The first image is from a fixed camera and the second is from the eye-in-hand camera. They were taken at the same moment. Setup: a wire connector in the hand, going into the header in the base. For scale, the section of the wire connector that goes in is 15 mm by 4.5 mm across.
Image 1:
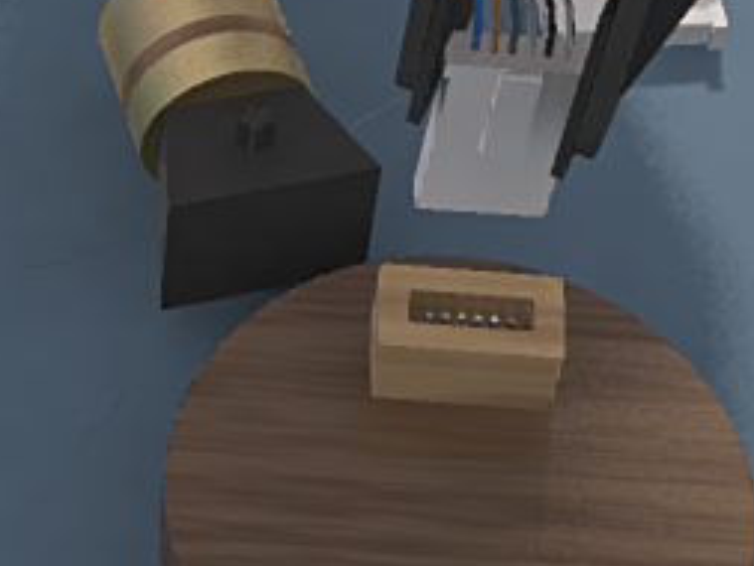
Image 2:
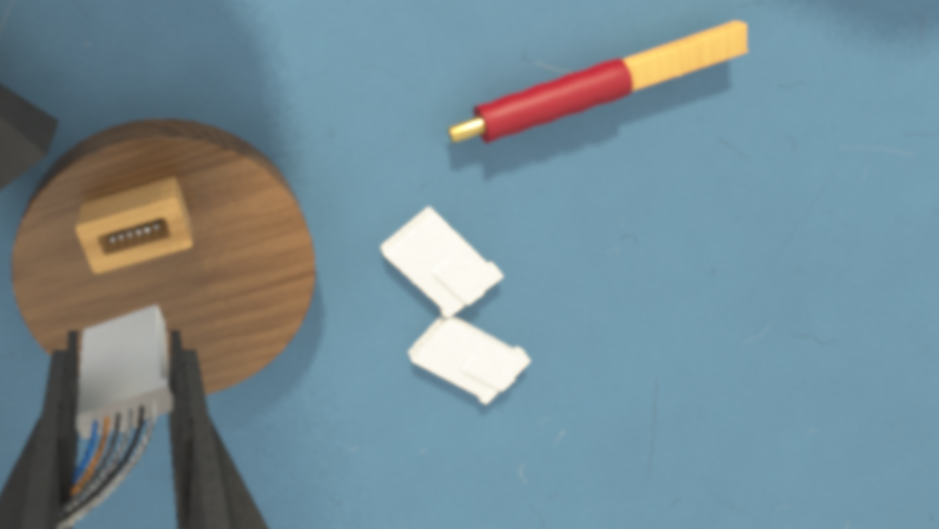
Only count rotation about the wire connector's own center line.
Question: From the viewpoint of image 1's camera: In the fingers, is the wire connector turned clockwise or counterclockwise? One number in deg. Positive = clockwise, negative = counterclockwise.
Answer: -22.3
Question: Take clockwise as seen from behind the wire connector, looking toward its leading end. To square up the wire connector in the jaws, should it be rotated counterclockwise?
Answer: No
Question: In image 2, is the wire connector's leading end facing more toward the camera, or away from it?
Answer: Away
